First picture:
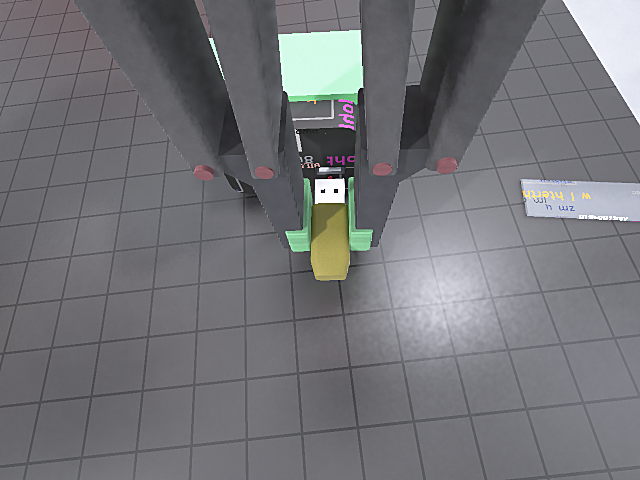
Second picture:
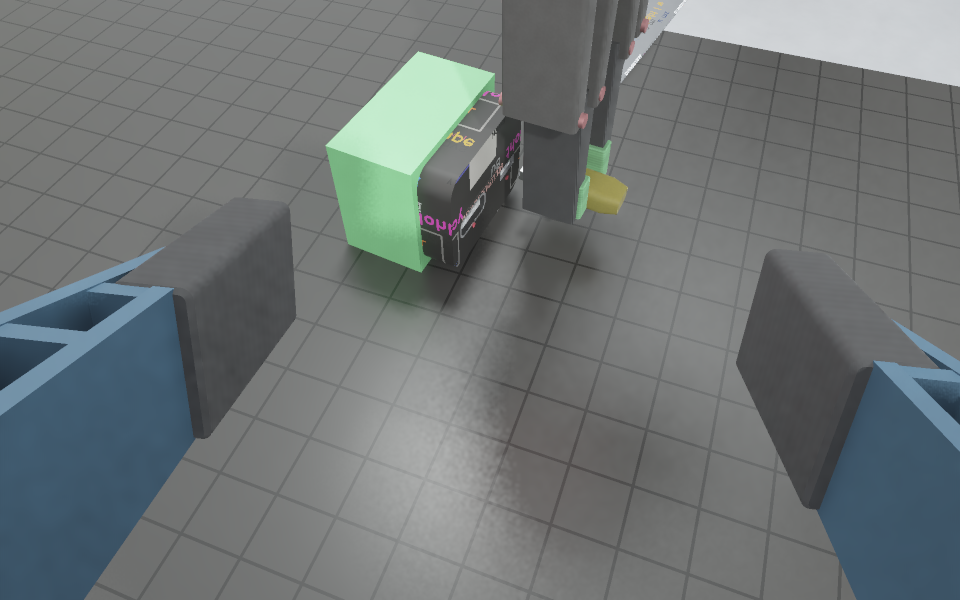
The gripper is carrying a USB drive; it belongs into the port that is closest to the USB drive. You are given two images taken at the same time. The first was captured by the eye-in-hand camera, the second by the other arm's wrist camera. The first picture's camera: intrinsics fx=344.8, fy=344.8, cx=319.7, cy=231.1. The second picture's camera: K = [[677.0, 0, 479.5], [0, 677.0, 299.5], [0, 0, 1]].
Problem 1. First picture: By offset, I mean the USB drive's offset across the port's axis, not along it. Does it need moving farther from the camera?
Yes.
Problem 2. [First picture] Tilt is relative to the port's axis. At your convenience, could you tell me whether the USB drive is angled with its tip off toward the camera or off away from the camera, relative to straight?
Toward
